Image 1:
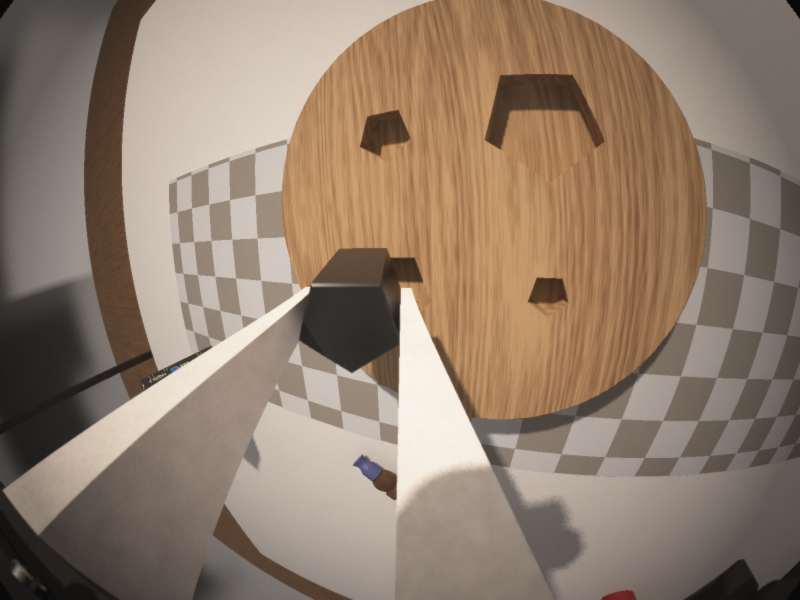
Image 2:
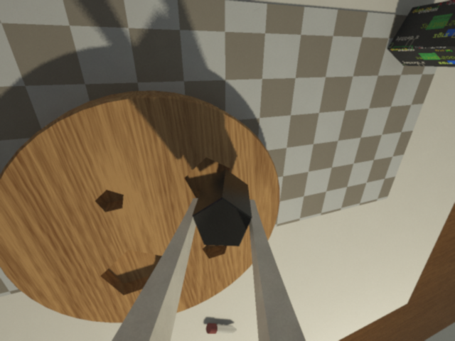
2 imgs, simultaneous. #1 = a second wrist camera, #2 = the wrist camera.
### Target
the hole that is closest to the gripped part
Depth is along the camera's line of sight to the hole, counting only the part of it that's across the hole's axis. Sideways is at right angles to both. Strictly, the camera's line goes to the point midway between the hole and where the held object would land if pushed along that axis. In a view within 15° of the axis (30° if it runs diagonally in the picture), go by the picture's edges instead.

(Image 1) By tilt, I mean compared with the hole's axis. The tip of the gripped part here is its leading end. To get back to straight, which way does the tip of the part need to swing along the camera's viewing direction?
Toward the camera
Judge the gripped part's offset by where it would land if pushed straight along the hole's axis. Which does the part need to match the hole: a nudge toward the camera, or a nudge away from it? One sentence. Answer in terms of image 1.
It needs a nudge toward the camera.
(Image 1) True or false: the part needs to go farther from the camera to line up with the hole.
False
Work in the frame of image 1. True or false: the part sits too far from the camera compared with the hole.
True
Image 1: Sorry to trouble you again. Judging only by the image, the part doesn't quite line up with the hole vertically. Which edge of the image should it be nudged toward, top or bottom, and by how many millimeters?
Bottom, 11.4 mm
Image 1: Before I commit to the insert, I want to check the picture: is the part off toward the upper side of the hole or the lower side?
It's off toward the upper side in the picture.
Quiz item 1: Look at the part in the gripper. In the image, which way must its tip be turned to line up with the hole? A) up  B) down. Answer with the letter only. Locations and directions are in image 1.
B
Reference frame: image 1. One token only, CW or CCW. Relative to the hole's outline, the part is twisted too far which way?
CW
